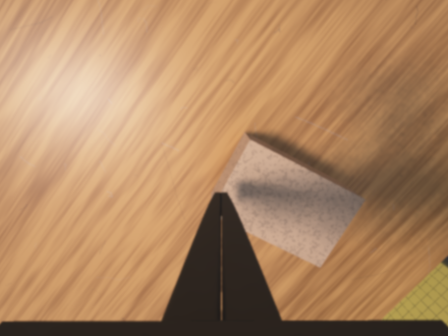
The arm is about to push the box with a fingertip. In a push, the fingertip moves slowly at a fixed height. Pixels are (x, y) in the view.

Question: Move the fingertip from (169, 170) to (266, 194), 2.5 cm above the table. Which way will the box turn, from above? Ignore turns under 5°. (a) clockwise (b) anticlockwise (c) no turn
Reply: c
